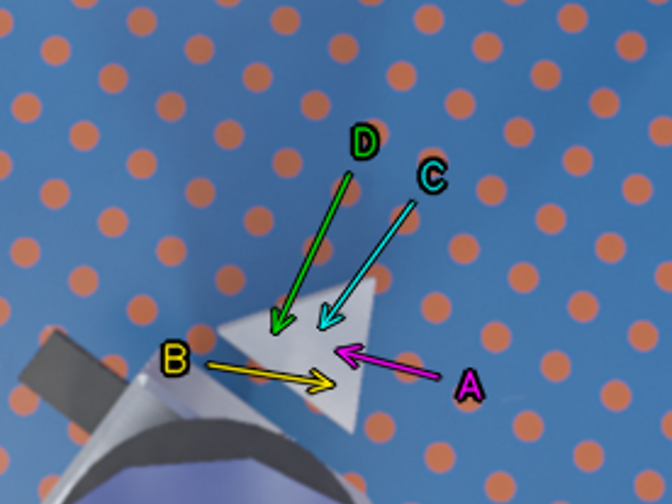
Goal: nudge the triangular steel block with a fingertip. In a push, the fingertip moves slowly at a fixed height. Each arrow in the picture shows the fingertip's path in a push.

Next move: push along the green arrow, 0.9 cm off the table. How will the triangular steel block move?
It slides, and turns counterclockwise by about 25° (seen from above).
